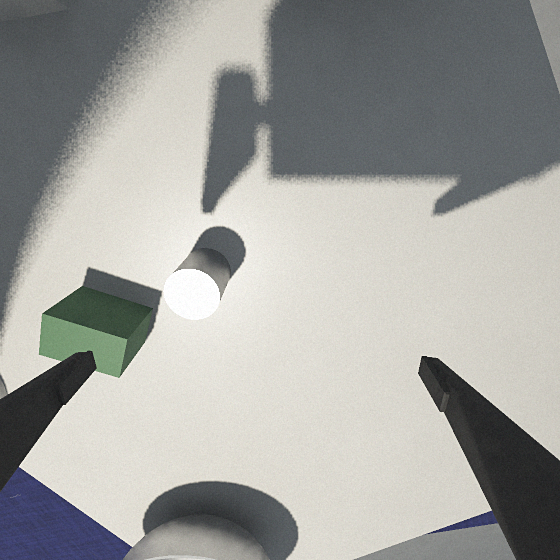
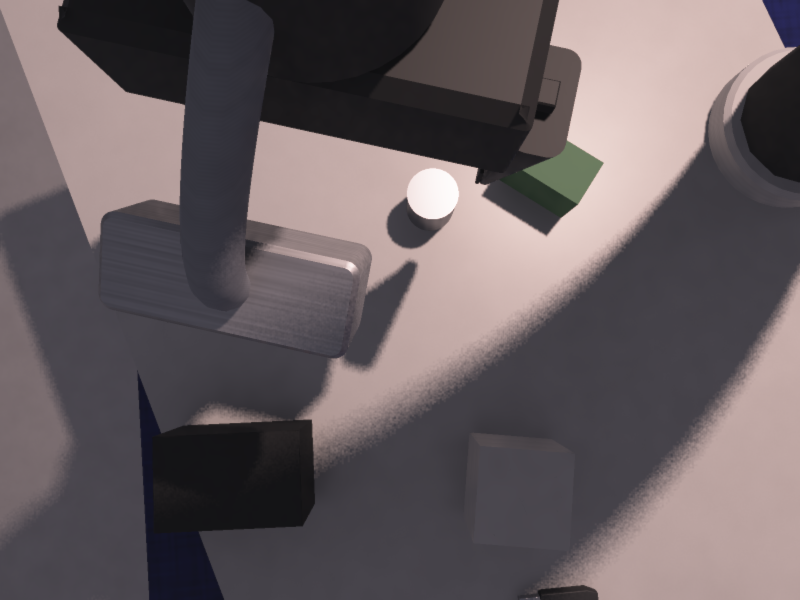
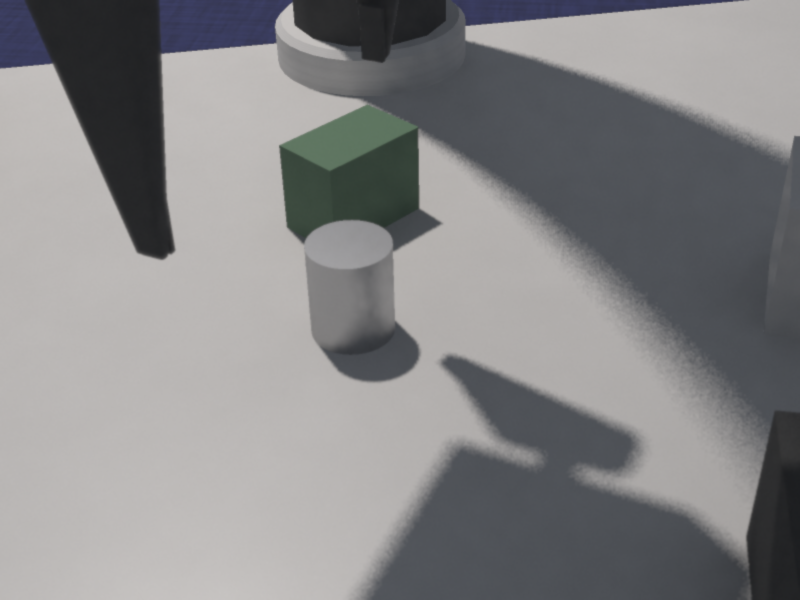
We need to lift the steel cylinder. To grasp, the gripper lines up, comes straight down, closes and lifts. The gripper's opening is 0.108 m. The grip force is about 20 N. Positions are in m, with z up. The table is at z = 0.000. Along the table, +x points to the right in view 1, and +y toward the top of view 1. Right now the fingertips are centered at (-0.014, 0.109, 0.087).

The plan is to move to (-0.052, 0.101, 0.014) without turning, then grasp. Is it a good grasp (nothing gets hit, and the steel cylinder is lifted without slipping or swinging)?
Yes.

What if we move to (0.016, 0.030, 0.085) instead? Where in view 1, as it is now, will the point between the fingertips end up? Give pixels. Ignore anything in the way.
(330, 508)

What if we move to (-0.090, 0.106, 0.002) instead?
(139, 273)

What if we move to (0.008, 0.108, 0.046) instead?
(311, 307)

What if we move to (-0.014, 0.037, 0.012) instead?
(269, 381)
